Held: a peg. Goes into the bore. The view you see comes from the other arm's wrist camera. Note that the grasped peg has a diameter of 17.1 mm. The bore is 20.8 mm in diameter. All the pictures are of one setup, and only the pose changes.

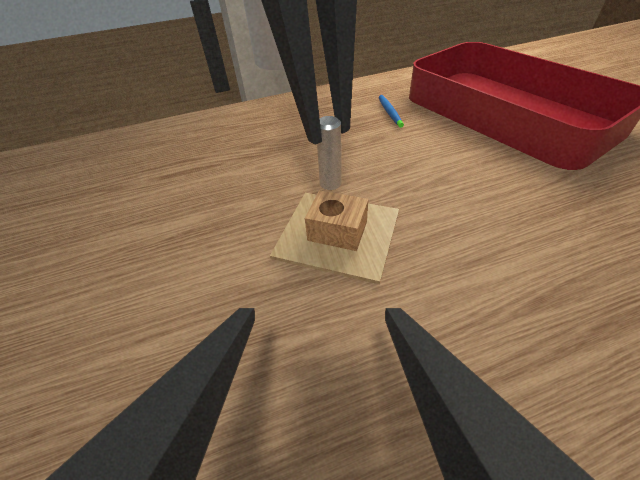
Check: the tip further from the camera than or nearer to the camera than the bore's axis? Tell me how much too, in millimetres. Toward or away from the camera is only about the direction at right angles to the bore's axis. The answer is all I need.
0 mm
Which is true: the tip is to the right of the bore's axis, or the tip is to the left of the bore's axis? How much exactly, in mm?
0 mm
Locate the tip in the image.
(330, 184)
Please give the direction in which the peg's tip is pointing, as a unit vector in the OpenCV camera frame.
[0.05, 0.68, 0.73]
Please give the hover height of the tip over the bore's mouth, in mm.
24 mm

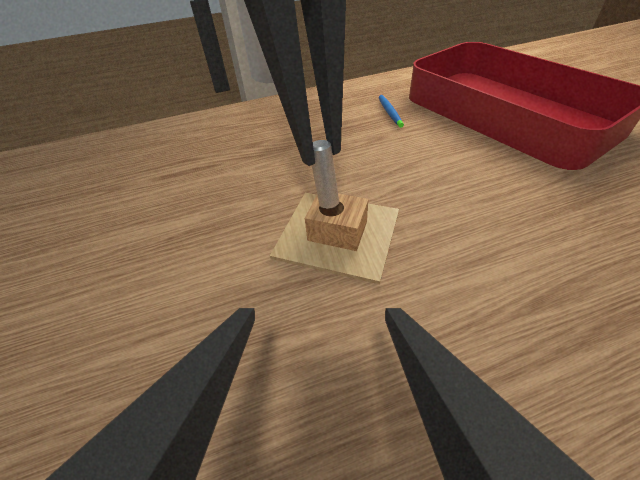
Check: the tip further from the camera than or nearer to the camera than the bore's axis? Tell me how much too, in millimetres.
Further, 3 mm
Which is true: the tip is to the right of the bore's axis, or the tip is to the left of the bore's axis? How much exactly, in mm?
Left, 2 mm
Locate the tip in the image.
(329, 204)
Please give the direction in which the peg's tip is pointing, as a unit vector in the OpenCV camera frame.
[0.16, 0.77, 0.62]
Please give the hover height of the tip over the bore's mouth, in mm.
2 mm

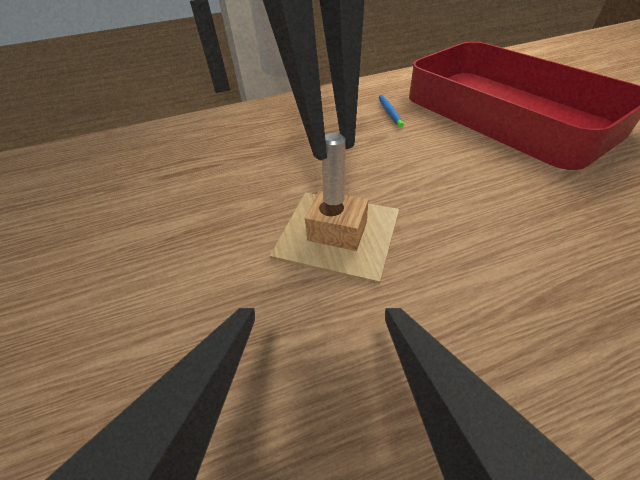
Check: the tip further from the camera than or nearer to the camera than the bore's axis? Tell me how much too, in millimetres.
Nearer, 5 mm
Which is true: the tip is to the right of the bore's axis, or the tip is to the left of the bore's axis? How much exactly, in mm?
Right, 2 mm
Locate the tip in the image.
(333, 200)
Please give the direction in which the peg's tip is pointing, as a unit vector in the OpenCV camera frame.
[0.03, 0.75, 0.66]
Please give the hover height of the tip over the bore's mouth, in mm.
11 mm

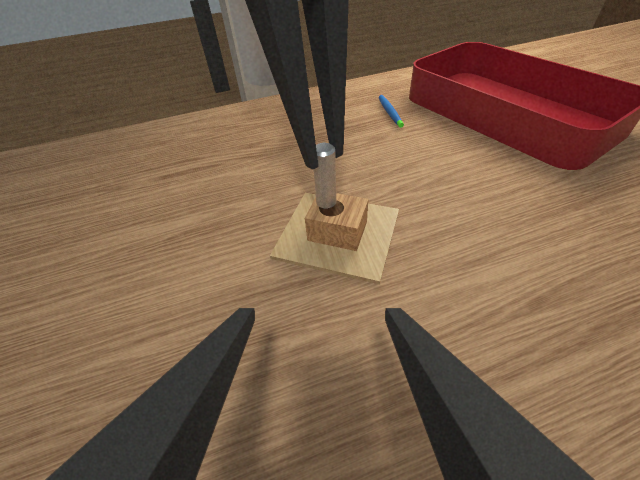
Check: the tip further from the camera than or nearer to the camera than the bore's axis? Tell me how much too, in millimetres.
Further, 6 mm
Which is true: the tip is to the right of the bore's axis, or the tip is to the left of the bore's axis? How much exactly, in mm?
Left, 4 mm
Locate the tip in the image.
(326, 203)
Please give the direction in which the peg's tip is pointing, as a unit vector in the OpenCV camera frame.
[0.05, 0.68, 0.73]
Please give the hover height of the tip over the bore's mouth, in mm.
0 mm

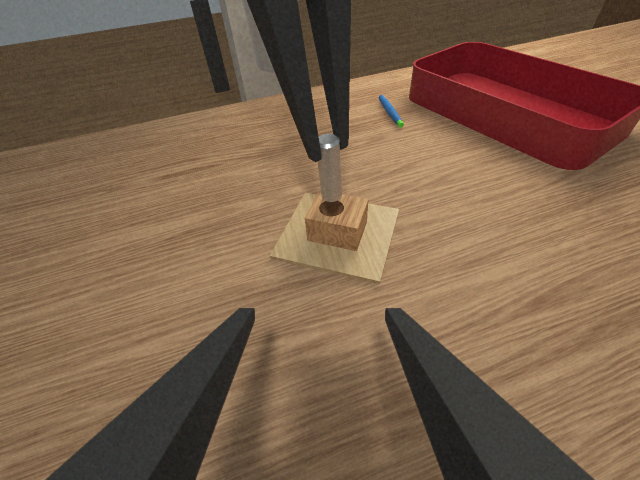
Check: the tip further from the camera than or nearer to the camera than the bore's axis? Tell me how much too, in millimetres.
Further, 3 mm
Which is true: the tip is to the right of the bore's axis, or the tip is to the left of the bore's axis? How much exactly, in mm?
Right, 1 mm
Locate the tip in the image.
(331, 196)
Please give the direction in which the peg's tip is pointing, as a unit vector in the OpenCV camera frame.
[0.09, 0.65, 0.75]
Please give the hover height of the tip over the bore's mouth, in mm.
10 mm

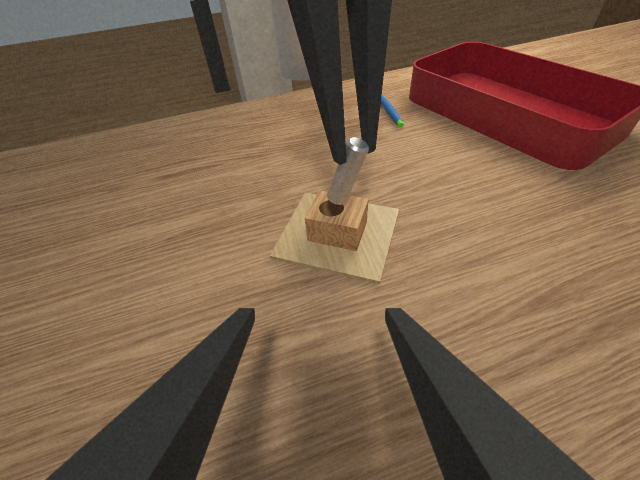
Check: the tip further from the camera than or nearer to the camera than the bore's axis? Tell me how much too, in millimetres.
Further, 2 mm
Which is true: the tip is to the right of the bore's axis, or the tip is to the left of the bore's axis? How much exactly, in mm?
Right, 4 mm
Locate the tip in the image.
(336, 199)
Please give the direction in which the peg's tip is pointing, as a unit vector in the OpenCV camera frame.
[-0.27, 0.66, 0.70]
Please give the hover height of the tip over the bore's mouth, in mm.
8 mm

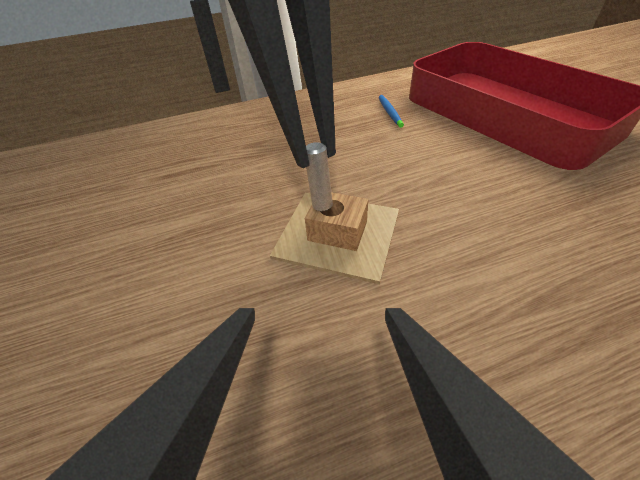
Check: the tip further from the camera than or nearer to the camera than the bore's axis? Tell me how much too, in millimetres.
Further, 1 mm
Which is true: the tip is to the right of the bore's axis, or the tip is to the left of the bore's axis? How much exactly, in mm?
Left, 7 mm
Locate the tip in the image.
(322, 206)
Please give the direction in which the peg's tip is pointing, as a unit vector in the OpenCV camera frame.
[0.12, 0.76, 0.64]
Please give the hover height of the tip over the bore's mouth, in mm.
2 mm

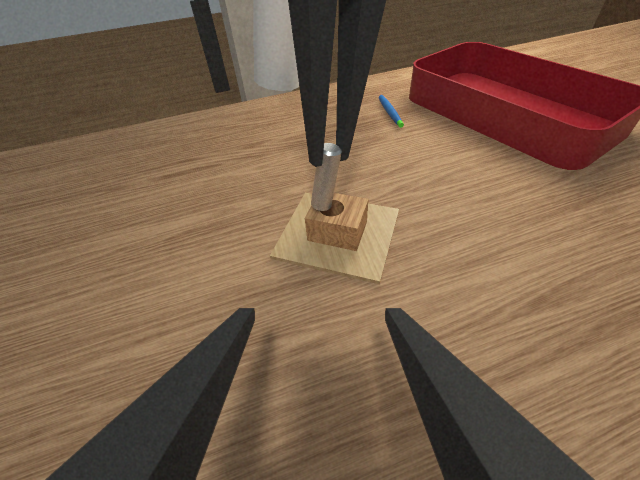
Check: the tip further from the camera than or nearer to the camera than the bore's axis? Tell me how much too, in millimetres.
0 mm
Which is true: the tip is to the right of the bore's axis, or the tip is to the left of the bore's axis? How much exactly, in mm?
Left, 9 mm
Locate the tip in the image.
(320, 206)
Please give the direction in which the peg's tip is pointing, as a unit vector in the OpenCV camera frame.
[-0.13, 0.72, 0.68]
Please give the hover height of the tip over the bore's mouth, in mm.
2 mm
